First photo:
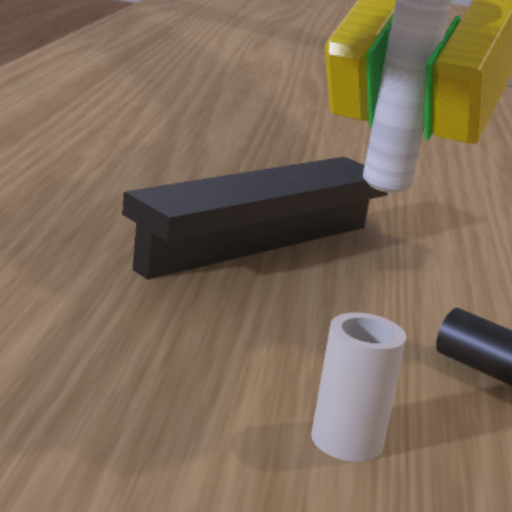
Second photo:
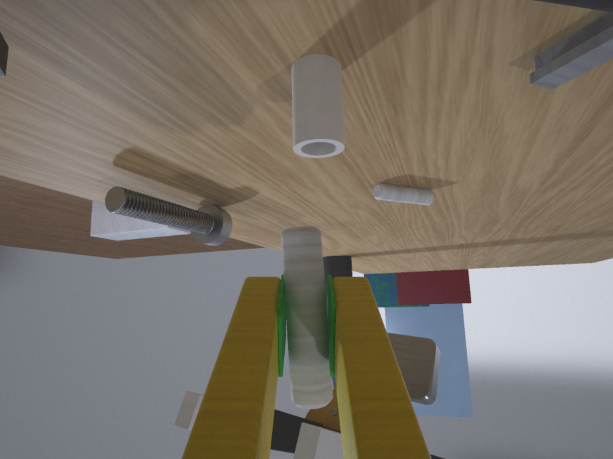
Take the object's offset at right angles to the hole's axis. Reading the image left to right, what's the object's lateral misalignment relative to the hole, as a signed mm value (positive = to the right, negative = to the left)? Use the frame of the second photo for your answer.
-6.1 mm

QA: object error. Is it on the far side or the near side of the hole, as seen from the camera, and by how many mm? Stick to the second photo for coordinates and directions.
Near side, 14.6 mm

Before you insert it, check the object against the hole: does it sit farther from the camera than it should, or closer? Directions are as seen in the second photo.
Closer

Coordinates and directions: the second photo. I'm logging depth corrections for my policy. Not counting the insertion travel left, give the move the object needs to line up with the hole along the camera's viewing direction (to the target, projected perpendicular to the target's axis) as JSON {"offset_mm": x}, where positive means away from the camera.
{"offset_mm": 14.6}

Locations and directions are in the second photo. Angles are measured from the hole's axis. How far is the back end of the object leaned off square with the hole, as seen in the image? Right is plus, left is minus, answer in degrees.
2°

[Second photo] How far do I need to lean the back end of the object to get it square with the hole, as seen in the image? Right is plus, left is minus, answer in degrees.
-2°

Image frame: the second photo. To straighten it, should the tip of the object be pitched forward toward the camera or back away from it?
The tip should be pitched back away from the camera.

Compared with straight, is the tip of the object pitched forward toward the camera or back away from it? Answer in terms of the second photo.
The tip is pitched forward toward the camera.

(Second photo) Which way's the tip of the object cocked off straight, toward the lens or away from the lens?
Toward
